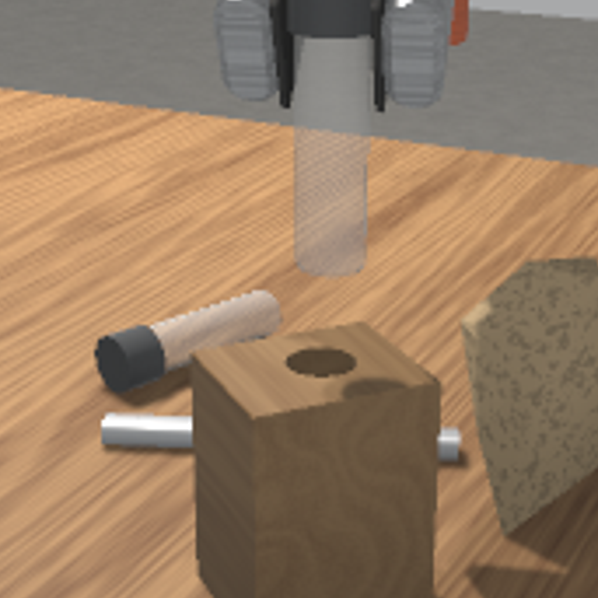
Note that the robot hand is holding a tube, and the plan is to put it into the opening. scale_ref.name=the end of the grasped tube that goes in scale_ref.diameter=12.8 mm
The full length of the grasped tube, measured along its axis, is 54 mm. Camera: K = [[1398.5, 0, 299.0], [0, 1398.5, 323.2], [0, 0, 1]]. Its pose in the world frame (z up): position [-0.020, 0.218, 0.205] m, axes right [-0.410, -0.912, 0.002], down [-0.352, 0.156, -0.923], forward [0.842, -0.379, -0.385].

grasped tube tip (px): (330, 266)
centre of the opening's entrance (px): (321, 362)
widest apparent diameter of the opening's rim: 72 px
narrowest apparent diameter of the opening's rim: 29 px
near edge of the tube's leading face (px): (330, 277)
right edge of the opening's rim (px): (356, 362)
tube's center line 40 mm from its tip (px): (332, 45)
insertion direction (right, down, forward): [0.00, 0.92, 0.38]
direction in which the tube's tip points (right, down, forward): [0.00, 0.92, 0.38]
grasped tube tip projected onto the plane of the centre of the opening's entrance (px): (329, 360)
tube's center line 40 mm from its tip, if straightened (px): (332, 45)
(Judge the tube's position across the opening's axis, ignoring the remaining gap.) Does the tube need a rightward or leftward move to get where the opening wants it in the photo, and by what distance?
Leftward, 2 mm
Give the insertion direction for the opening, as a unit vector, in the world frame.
[0.00, 0.00, -1.00]
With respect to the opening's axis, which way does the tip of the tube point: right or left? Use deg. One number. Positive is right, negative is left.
0
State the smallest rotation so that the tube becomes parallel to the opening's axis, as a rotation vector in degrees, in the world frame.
[0, 0, 0]
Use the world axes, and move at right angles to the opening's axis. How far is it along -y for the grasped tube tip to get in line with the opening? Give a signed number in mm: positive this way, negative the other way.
-2
